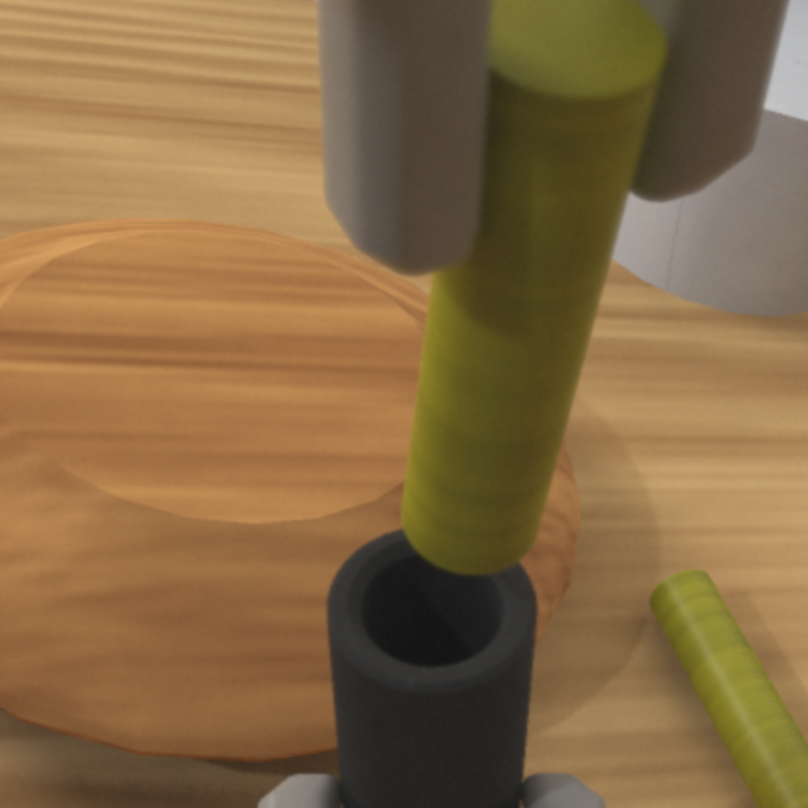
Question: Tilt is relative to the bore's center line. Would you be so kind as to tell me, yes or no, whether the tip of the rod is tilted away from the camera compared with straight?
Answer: Yes
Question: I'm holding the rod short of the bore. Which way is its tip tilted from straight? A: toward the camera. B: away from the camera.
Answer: B
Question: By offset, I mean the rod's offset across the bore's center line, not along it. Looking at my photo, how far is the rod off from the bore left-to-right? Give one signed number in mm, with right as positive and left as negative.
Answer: +2.1 mm
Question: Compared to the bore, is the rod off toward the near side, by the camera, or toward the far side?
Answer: Toward the far side, 0.9 mm.
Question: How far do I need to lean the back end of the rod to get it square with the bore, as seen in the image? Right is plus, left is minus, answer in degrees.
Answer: -5°
